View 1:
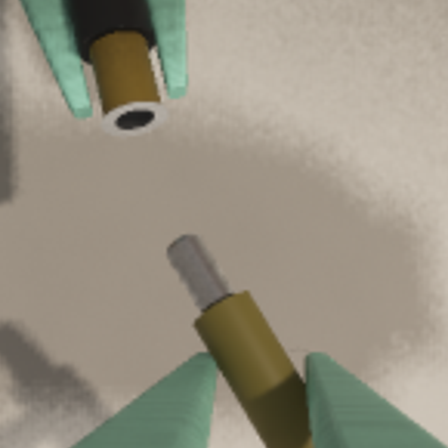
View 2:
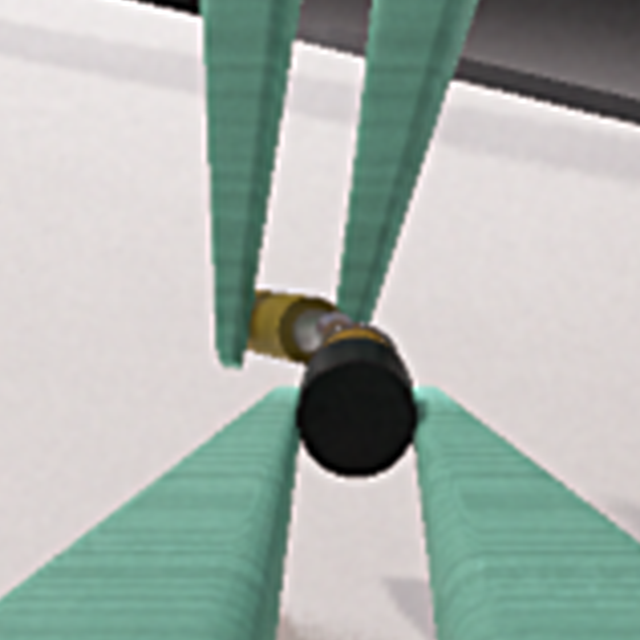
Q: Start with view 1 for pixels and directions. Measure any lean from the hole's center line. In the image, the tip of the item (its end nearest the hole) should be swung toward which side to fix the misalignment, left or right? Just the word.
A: right
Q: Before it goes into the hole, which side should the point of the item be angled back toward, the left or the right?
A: It should be angled back toward the right.
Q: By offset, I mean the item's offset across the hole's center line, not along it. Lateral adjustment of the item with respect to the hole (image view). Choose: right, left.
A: Left
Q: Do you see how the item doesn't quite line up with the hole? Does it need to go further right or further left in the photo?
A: It needs to go further left.
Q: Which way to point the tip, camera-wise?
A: Away from the camera.
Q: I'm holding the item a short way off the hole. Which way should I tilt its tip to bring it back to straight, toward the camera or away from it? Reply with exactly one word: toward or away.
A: away
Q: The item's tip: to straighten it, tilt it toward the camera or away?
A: Away, by 8°.
